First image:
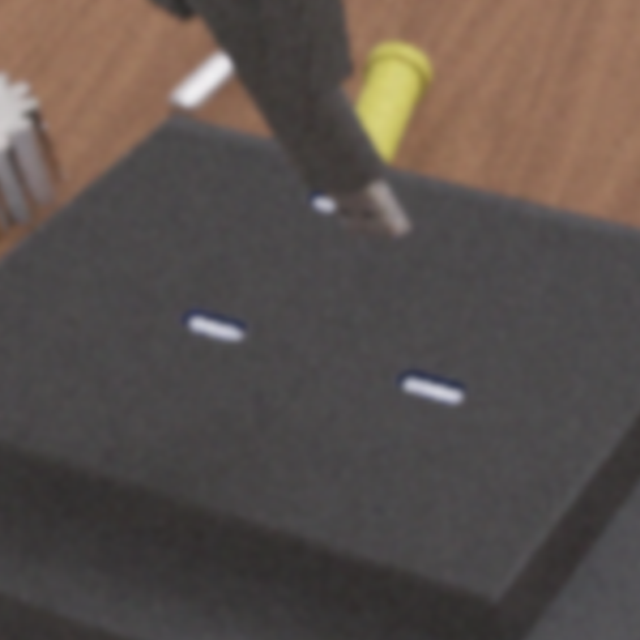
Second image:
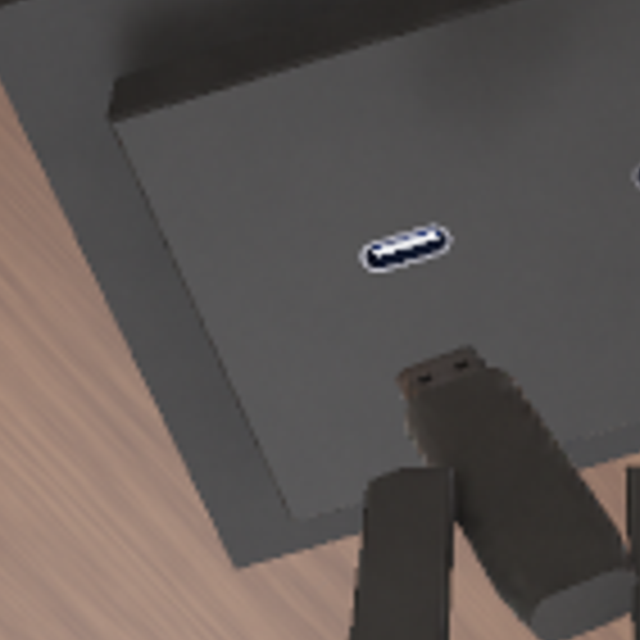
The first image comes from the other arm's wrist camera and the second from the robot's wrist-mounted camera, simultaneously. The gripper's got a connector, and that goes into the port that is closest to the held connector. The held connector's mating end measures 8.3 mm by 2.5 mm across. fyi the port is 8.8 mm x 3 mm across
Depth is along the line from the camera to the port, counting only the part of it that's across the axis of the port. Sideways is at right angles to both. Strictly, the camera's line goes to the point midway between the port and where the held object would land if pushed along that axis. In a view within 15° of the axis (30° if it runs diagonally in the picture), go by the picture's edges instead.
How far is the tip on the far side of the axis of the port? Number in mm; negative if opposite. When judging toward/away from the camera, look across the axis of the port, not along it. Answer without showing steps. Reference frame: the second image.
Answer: +0.2

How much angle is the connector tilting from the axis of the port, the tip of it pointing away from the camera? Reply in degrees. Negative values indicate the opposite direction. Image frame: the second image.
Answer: +8

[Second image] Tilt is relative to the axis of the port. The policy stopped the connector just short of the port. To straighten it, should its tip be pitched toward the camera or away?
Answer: Its tip should be pitched toward the camera.

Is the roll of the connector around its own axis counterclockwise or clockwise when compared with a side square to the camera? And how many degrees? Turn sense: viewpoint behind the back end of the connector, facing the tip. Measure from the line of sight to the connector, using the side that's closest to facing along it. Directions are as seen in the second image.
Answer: clockwise, 15°

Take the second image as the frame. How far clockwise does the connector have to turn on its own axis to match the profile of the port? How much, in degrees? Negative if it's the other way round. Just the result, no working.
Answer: -6

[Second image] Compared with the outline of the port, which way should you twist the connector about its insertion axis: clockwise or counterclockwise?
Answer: Twist it counterclockwise.

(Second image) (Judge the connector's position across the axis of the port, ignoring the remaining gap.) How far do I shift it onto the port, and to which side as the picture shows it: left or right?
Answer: 2.3 mm to the left
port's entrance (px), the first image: (431, 385)
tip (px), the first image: (379, 230)
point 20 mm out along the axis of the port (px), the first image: (393, 243)
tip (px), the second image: (436, 367)
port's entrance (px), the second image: (406, 248)
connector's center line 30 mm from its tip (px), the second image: (543, 538)
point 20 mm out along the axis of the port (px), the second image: (412, 364)
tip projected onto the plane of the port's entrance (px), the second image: (428, 248)
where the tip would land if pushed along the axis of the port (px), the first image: (418, 375)
